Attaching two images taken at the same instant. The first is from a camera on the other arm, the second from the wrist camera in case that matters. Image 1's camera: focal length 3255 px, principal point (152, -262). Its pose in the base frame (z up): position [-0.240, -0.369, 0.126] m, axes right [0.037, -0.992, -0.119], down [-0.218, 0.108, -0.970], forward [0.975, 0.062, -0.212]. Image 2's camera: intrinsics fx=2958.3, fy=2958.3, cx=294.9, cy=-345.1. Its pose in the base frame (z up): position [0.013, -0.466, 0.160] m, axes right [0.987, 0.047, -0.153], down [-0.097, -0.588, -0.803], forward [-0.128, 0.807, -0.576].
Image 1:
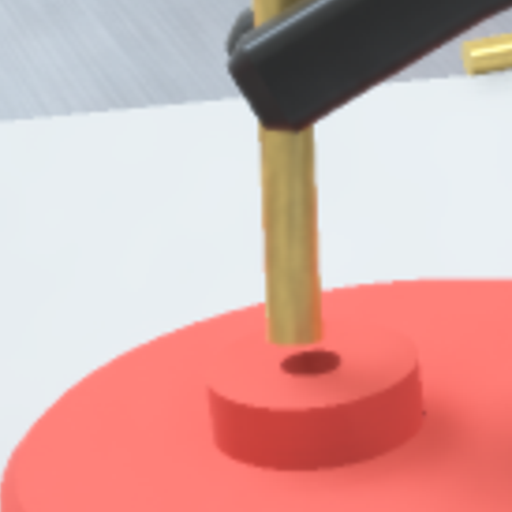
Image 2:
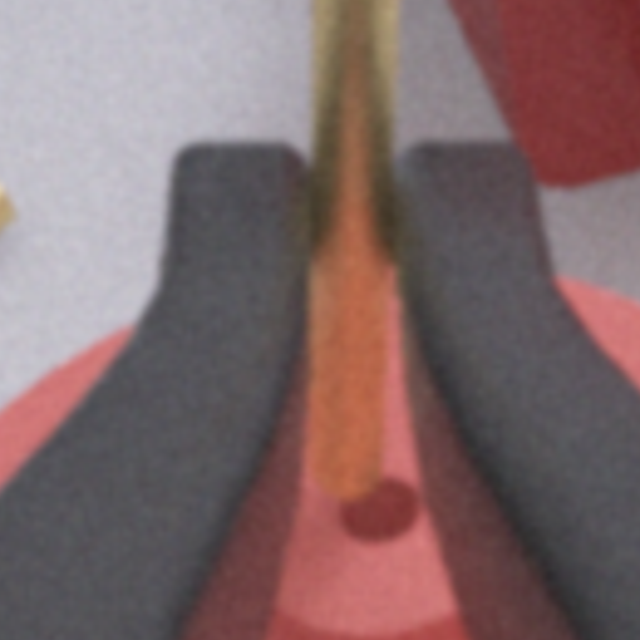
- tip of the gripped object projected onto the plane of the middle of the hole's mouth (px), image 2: (353, 496)
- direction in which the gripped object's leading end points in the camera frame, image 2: [0.00, 0.77, 0.64]

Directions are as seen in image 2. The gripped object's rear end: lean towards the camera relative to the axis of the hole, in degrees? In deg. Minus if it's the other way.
+6

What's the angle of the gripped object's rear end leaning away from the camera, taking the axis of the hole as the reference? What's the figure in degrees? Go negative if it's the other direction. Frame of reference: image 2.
-6
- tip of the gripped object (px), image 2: (346, 465)
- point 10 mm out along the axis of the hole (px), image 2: (353, 391)

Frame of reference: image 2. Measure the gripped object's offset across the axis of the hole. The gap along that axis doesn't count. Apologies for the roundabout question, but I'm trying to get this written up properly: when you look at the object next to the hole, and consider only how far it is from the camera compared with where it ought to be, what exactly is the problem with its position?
It's too far from the camera

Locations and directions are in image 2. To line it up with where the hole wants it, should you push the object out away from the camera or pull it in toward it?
Pull in
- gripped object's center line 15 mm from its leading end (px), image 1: (286, 142)
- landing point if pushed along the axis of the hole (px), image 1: (299, 372)
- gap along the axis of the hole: 2.7 mm
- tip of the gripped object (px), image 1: (295, 338)
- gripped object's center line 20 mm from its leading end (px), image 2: (351, 236)

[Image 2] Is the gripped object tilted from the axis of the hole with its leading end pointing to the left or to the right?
left

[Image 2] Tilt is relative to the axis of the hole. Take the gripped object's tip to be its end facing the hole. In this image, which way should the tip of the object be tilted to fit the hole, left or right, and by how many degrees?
Right, 8 degrees
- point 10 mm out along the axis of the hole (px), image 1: (297, 240)
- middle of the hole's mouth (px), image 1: (311, 362)

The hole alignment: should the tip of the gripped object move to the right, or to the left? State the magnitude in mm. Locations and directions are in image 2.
right, 1.2 mm

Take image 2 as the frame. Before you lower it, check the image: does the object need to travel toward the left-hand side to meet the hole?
No
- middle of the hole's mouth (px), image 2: (379, 509)

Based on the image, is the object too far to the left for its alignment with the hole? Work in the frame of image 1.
Yes
